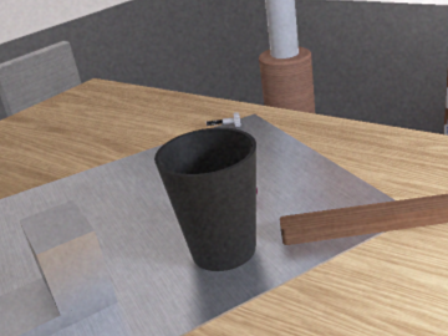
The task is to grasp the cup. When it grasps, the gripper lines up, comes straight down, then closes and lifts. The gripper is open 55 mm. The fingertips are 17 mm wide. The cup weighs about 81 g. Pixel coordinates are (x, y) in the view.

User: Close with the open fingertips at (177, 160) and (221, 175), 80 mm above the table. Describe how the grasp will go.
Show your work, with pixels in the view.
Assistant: Way in: clear.
The fingers overlap it by 25 mm from their tips.
Width at the pads: 7 mm
Once gripped, the pads press on it about 5° from head-on.
Weight: about 81 g
Center of mass: (215, 205), 38 mm horizontally from the middle of where it's gripped
The pads can hold that.
Answer: It's held firmly, and lifts cleanly.
